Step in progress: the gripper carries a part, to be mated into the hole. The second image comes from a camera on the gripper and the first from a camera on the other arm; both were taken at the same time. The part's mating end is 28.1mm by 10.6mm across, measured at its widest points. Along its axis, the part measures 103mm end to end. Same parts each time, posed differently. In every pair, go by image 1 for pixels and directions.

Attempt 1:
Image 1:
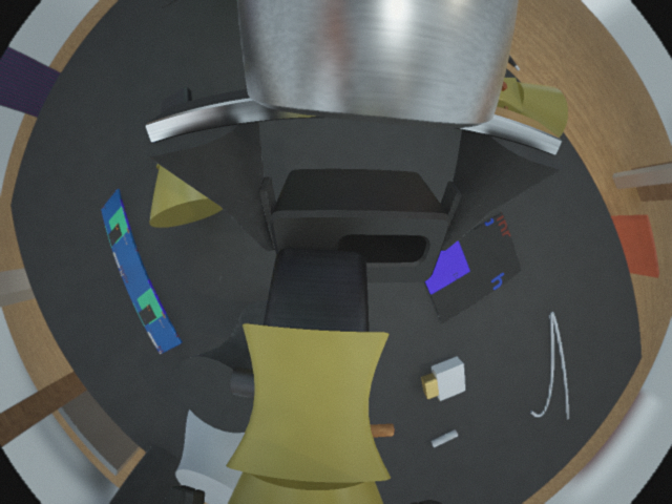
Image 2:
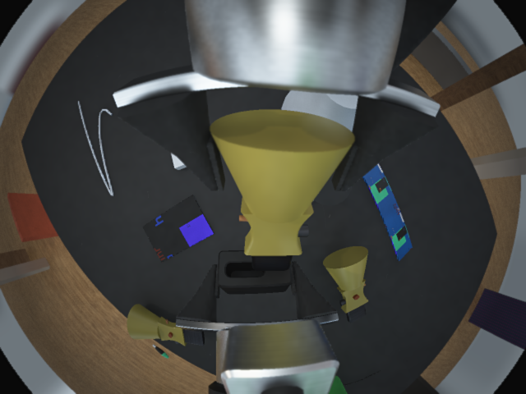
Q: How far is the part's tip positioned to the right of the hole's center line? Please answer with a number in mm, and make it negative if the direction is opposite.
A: -19.9
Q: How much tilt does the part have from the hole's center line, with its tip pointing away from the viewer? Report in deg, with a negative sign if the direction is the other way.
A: -13
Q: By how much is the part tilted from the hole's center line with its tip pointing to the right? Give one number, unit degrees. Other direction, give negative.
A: 3
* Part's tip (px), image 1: (321, 259)
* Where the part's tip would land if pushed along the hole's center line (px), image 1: (321, 255)

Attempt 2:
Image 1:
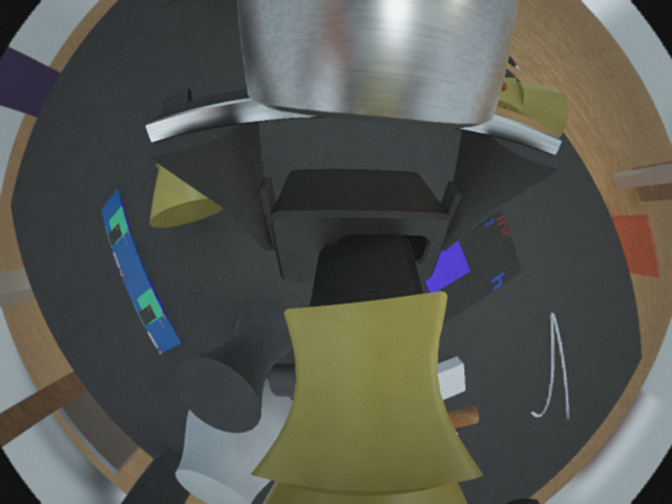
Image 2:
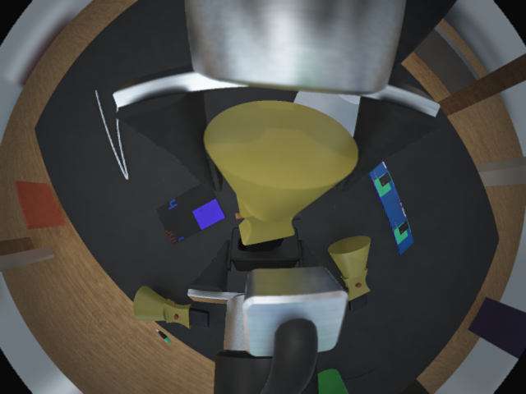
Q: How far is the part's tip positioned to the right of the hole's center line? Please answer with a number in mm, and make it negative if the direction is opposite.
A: -5.8
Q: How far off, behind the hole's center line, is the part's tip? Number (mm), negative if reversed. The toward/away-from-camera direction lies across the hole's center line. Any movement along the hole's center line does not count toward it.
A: -2.8
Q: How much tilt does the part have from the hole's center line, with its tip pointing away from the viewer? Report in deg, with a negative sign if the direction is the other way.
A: 2
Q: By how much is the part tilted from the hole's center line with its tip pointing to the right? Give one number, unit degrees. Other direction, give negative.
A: 3
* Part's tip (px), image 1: (364, 252)
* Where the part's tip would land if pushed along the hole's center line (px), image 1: (364, 248)

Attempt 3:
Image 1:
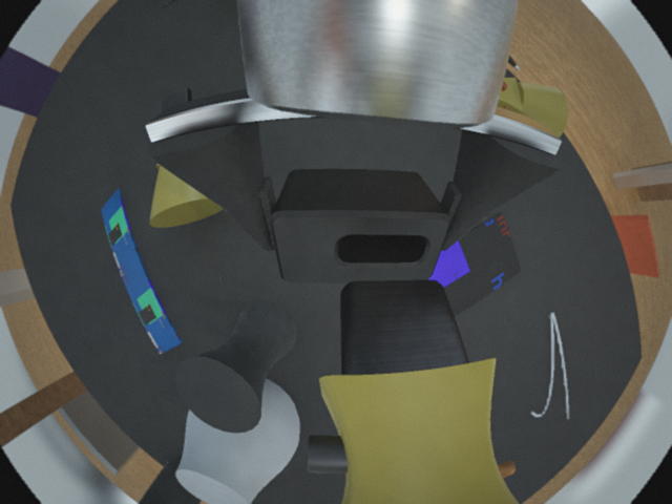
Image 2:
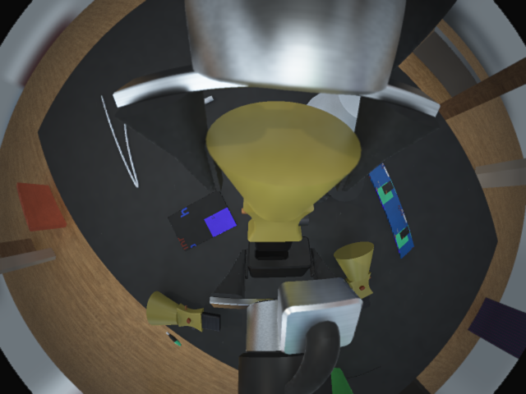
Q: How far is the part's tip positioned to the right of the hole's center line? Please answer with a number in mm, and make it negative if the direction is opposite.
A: 0.0
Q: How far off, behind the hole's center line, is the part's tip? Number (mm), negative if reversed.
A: 0.0
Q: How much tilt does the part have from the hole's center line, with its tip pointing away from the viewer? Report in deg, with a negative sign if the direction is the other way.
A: 0
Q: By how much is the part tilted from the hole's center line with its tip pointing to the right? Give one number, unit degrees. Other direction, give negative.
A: 0
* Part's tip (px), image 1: (392, 293)
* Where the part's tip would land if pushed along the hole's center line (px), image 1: (383, 251)

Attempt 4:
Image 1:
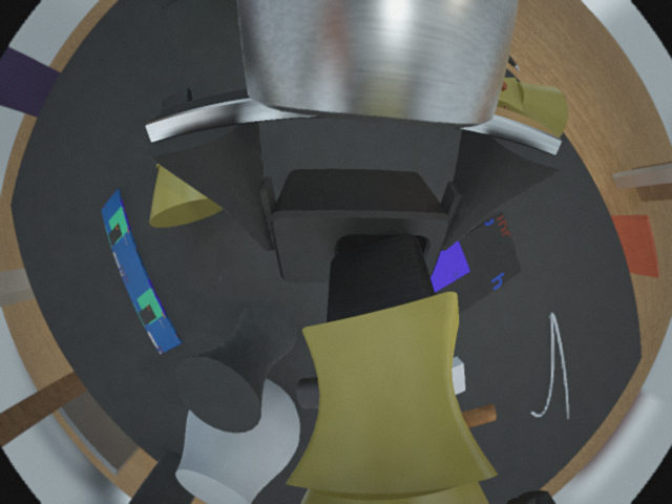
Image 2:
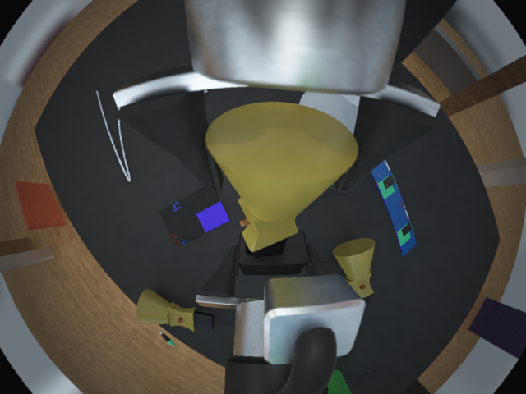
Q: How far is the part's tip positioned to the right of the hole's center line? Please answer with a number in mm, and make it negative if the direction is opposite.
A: -2.8
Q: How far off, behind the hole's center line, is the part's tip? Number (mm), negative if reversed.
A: -1.6
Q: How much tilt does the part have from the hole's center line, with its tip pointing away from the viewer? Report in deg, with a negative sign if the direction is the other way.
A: -1
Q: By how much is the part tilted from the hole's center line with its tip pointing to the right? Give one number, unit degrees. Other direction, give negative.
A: 2
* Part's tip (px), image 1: (375, 255)
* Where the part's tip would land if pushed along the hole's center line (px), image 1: (374, 249)

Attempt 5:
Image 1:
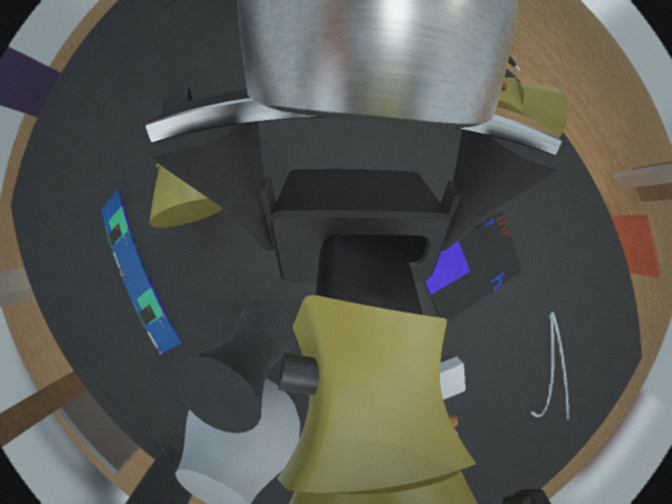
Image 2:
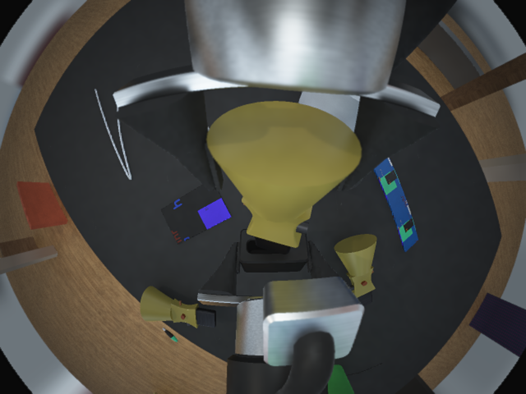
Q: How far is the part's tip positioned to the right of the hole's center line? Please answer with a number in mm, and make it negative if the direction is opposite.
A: -5.9
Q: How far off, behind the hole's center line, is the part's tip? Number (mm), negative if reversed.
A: -1.6
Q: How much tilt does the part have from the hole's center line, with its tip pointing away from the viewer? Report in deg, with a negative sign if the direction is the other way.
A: -2
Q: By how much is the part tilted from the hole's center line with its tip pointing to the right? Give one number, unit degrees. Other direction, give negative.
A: 1
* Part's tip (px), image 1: (365, 254)
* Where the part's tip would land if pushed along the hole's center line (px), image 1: (364, 251)
